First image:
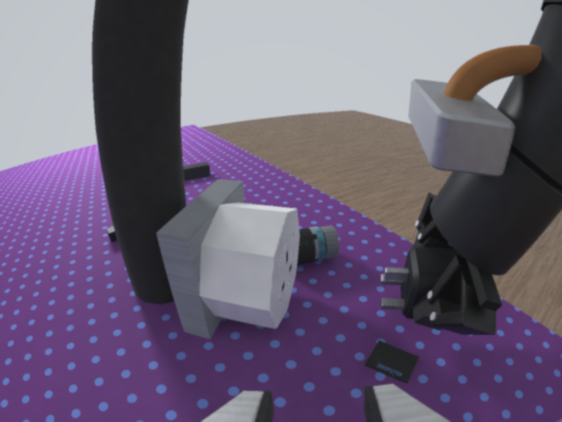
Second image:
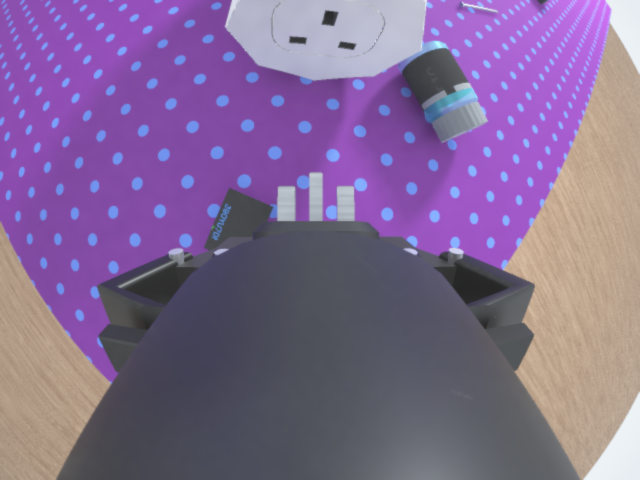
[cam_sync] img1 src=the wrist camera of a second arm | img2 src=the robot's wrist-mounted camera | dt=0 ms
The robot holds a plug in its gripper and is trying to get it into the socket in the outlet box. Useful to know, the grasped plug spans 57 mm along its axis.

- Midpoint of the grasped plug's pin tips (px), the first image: (383, 281)
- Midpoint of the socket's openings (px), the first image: (287, 266)
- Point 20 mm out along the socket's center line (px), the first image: (315, 270)
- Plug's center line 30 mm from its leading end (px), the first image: (426, 283)
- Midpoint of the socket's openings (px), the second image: (326, 29)
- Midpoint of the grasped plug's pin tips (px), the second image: (315, 180)
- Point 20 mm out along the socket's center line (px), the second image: (325, 66)
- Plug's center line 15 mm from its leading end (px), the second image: (315, 224)
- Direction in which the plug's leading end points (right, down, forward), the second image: [0.00, -1.00, 0.03]
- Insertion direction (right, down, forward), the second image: [0.03, -1.00, -0.02]
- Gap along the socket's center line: 66.3 mm
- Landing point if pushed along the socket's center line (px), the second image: (320, 30)
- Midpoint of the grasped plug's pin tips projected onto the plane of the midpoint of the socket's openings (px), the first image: (286, 269)

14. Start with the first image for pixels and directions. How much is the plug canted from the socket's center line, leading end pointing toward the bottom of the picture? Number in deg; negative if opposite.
+3

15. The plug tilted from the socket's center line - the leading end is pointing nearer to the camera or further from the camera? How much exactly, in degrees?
Further, 1°

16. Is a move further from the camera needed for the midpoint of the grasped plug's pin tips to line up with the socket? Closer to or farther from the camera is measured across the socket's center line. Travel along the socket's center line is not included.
Yes

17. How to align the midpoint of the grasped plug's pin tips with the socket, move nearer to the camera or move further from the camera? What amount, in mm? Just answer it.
Further, 1.3 mm

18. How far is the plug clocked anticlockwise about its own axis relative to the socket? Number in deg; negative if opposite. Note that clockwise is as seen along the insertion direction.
+8

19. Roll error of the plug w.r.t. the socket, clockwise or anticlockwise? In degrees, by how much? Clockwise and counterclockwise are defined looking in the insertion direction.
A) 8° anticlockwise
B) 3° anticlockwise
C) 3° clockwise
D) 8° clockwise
A
